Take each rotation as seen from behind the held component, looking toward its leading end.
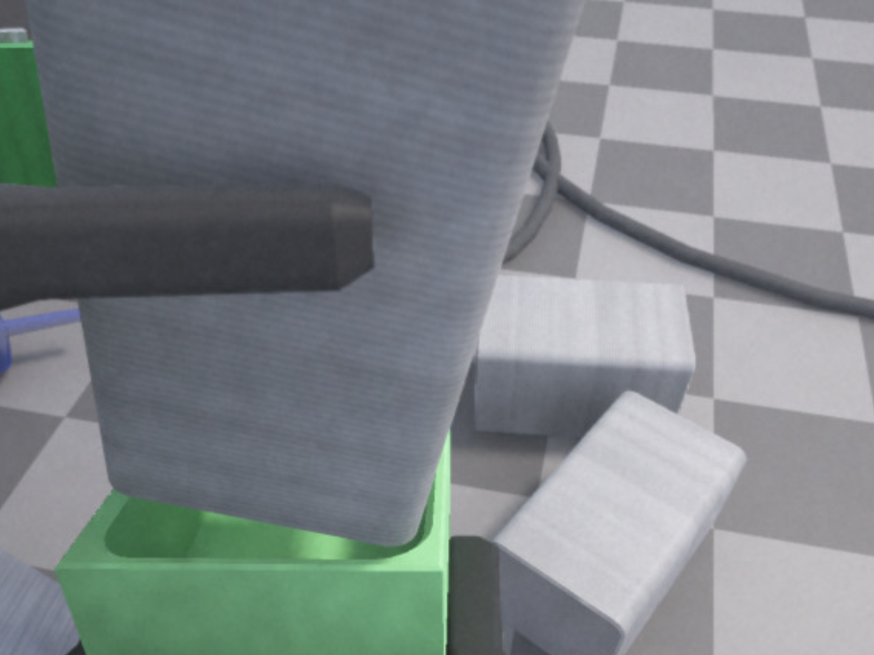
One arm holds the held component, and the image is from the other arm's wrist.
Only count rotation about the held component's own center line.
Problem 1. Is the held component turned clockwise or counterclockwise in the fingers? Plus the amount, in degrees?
clockwise, 6.5°
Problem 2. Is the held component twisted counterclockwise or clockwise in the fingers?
clockwise
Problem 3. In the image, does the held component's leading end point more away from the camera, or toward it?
away
